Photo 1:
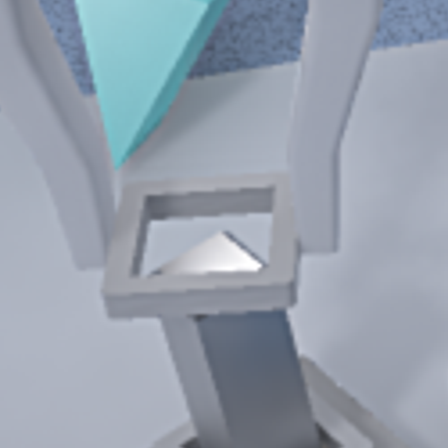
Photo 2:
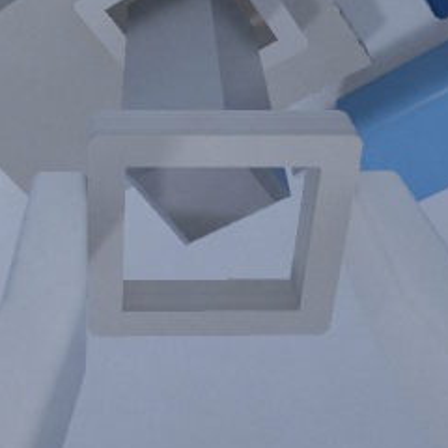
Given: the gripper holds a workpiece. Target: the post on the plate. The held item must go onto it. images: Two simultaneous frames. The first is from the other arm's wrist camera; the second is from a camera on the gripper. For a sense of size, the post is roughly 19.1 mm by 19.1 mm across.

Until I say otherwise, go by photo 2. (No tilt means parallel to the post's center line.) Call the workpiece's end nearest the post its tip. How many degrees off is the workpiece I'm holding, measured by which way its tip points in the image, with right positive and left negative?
-4°
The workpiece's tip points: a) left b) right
a
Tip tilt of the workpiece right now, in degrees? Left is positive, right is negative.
+4°
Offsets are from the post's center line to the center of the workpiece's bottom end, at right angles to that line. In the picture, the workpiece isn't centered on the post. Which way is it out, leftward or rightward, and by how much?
Rightward, 1 mm
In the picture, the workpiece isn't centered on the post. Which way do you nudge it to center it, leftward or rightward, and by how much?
Leftward, 1 mm
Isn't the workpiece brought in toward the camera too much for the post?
No
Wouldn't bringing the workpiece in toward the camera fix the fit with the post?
Yes
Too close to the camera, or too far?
Too far.
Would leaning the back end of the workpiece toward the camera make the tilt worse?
Yes
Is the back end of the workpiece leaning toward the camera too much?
Yes
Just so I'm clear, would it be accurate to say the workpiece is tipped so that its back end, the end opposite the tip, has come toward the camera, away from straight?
Yes
